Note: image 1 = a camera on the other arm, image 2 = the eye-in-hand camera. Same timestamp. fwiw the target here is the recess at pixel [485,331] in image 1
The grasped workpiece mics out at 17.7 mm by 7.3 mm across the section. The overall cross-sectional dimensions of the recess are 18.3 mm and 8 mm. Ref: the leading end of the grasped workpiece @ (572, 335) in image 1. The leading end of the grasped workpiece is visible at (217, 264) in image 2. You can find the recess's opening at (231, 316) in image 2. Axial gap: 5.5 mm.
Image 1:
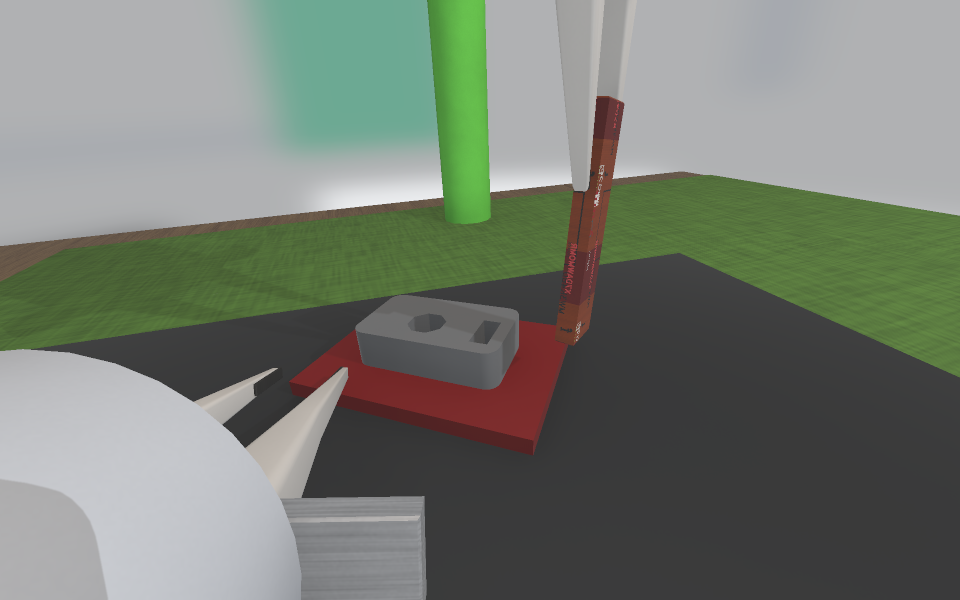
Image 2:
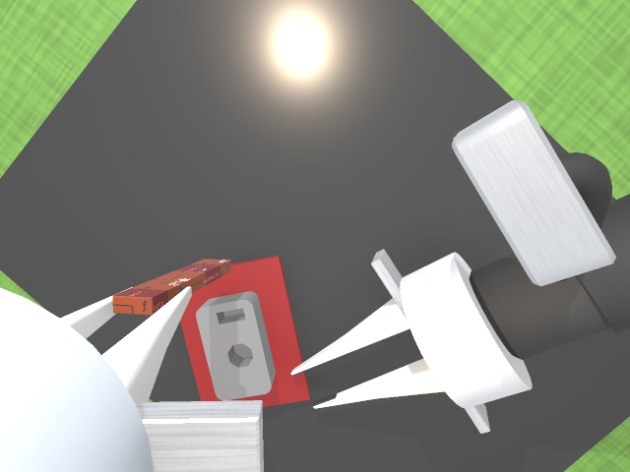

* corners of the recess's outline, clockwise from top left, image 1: (484, 320), (501, 322), (487, 344), (468, 341)
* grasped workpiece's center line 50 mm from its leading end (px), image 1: (591, 202)
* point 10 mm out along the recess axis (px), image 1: (484, 310)
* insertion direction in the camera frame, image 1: [0.04, 0.90, 0.43]
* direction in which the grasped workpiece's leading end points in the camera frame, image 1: [-0.05, 0.93, 0.36]
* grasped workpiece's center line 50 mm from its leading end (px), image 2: (174, 285)
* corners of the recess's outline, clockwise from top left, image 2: (216, 312), (243, 308), (245, 319), (219, 324)
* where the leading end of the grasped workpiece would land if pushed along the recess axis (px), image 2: (220, 262)
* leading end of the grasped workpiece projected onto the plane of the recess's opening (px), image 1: (571, 347)

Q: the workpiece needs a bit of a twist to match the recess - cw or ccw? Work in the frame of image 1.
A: ccw

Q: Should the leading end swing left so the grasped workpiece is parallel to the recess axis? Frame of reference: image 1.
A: no

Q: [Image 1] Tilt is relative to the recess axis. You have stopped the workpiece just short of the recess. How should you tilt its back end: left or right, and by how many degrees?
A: Left, 5°

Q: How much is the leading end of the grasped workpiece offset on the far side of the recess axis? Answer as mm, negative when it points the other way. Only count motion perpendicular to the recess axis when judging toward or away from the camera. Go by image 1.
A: -10.4

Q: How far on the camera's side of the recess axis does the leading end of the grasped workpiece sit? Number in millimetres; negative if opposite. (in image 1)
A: 10.4

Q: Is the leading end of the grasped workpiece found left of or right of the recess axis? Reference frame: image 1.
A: right

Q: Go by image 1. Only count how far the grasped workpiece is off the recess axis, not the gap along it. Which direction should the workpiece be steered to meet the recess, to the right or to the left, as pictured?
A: It should be steered to the left.

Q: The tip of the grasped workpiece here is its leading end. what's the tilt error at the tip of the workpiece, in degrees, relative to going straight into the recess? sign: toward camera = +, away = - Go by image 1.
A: +5°
